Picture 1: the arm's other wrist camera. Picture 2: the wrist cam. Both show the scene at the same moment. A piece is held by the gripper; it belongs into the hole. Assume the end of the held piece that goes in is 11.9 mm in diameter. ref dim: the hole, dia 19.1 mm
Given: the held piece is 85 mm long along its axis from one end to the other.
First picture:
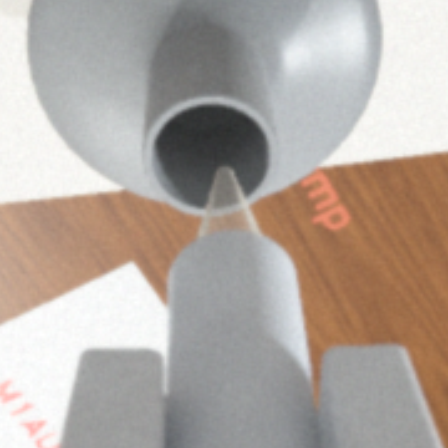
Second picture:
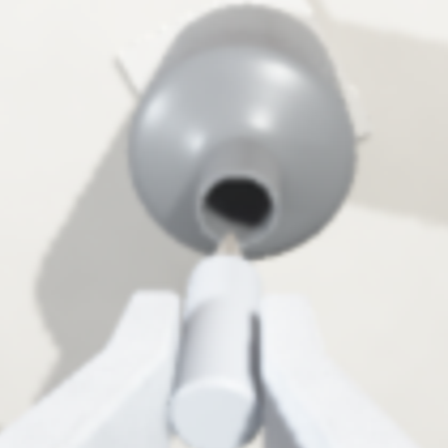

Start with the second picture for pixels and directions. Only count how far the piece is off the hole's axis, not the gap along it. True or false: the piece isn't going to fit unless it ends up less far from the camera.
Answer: True
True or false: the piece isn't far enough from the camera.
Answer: False
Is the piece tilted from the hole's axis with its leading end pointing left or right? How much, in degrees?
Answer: 0°
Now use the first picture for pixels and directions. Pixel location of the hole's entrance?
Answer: (211, 157)
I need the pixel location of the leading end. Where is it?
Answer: (224, 173)
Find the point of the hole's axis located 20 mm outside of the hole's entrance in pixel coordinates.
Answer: (214, 220)
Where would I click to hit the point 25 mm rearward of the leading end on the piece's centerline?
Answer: (230, 262)
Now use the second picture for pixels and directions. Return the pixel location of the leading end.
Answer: (229, 237)
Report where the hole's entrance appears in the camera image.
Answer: (237, 210)
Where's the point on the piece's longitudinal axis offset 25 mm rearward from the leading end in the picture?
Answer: (226, 278)
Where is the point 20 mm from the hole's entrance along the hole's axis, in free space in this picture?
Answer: (235, 239)
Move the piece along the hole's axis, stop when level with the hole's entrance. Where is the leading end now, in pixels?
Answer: (231, 221)
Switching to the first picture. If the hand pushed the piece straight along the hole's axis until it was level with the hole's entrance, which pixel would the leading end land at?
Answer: (222, 139)
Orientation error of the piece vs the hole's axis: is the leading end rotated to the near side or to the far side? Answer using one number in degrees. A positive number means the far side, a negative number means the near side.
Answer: 0
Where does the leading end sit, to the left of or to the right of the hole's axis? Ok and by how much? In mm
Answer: 2 mm right
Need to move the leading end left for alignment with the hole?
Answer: yes
